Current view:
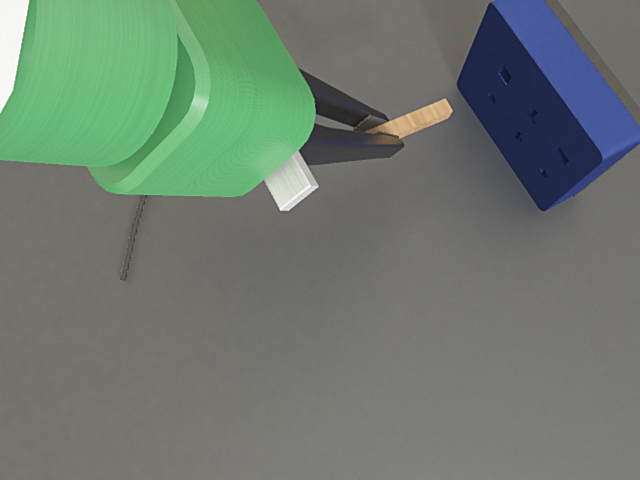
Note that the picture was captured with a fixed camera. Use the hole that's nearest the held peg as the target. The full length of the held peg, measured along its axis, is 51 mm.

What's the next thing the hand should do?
Tilt the held peg's tail end 4° toward the bottom of the picture and 5° to the far side, pivoting on its tip. Move the held peg 1.7 mm toward the top of the picture and 0.6 mm to the near side. Then slide it straight in.
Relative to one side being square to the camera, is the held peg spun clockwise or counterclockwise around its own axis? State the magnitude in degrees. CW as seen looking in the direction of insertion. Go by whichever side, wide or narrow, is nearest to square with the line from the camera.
Can't tell exactly from this view: somewhere between 8° counterclockwise and 39° counterclockwise. I'd look again from closer, or from another side.
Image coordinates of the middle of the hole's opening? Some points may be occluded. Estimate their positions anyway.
[504, 75]
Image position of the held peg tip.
[446, 108]
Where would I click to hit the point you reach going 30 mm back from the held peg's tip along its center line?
[398, 128]
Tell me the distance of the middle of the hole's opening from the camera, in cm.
34.6 cm
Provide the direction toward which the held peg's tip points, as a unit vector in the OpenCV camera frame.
[0.90, -0.40, 0.20]
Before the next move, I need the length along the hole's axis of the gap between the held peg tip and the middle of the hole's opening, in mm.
37.9 mm
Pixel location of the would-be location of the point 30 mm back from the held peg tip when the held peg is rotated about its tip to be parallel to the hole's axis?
[399, 132]
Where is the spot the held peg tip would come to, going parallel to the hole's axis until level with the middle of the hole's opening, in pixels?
[505, 78]
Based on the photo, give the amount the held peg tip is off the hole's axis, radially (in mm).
1.8 mm
